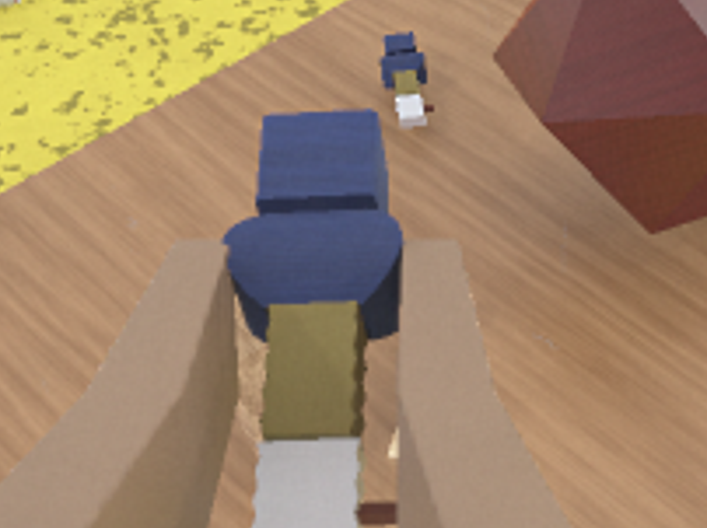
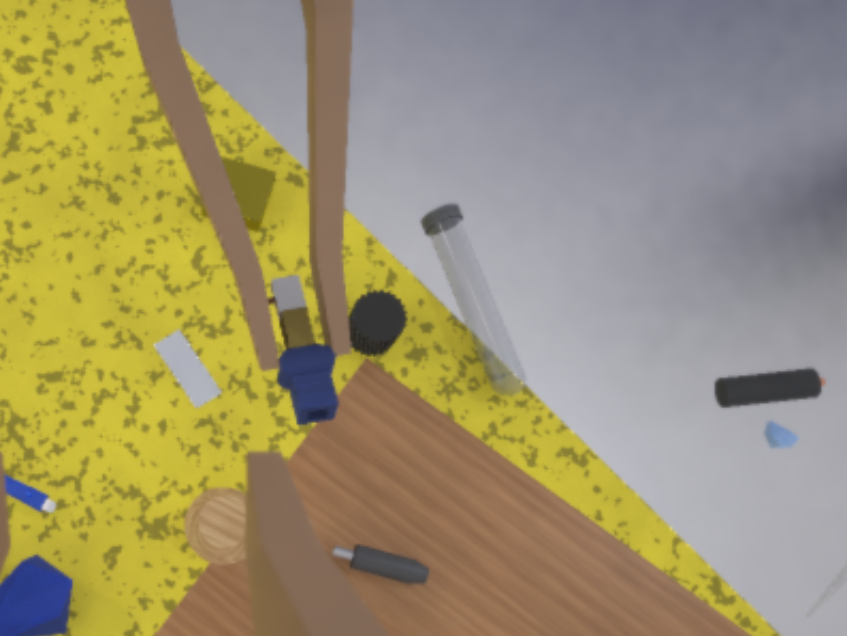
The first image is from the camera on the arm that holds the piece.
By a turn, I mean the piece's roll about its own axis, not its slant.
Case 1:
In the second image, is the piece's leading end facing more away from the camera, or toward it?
Toward
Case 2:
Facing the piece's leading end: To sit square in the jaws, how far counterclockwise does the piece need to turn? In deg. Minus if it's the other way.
4.6
